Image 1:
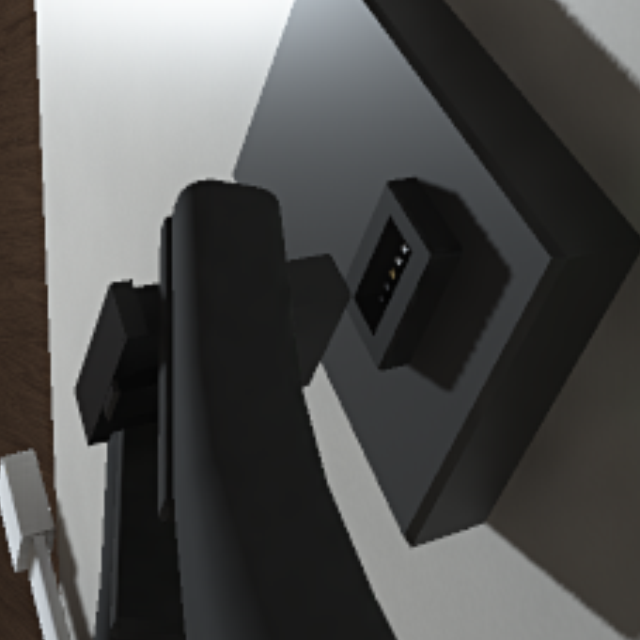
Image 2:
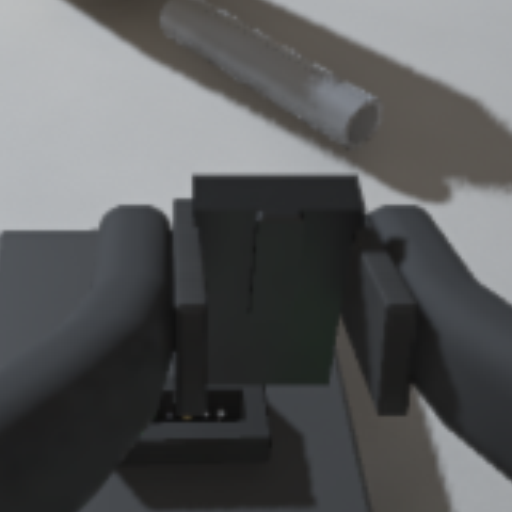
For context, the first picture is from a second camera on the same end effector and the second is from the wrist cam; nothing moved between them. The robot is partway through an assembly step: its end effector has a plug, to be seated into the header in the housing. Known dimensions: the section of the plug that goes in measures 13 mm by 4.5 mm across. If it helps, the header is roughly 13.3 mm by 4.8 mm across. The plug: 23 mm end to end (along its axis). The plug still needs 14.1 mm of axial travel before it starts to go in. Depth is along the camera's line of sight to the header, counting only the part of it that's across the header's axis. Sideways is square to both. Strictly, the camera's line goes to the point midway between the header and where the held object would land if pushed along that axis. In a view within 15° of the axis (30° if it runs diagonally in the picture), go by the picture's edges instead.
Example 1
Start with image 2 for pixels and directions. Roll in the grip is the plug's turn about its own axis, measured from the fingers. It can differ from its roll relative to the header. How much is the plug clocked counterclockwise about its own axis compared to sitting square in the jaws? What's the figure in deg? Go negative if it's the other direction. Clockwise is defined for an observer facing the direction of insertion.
0
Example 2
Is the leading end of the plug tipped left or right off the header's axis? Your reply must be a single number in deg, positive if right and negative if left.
0
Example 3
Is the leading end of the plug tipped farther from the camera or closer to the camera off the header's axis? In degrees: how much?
0°
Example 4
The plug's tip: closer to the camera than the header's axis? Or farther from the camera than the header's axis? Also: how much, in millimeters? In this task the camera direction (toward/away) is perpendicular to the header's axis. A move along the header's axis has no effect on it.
closer, 6.7 mm
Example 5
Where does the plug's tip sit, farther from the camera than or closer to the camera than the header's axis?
closer
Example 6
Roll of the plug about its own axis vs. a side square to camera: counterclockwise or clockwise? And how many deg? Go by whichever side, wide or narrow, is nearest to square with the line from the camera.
counterclockwise, 8°
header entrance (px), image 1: (381, 275)
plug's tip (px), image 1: (321, 319)
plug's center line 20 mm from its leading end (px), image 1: (128, 359)
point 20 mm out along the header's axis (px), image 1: (220, 306)
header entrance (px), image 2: (187, 406)
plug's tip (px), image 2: (260, 370)
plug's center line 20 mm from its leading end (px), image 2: (275, 215)
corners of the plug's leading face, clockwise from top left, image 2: (194, 354), (322, 354), (328, 388), (195, 388)
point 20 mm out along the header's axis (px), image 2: (190, 277)
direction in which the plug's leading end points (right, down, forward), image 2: [0.00, 0.78, 0.63]
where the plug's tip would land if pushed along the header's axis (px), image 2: (252, 459)
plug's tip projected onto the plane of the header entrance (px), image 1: (438, 295)
